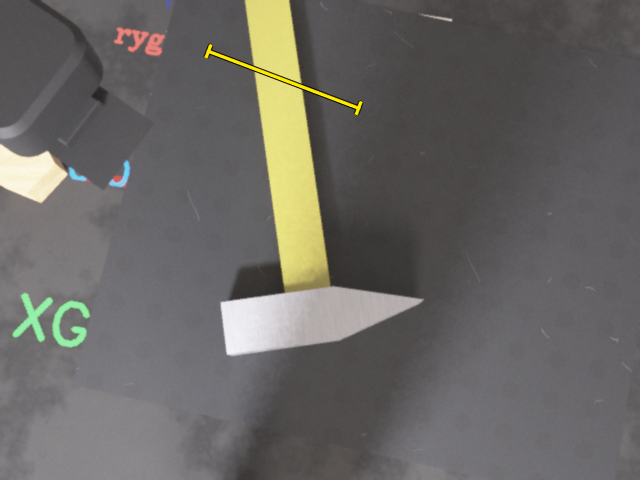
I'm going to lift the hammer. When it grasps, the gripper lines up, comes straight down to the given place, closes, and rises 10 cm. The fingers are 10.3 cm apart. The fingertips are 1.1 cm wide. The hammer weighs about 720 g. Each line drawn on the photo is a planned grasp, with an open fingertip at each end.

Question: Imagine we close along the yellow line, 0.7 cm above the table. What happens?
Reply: It swings in the fingers, since they grip too far from its center of mass.
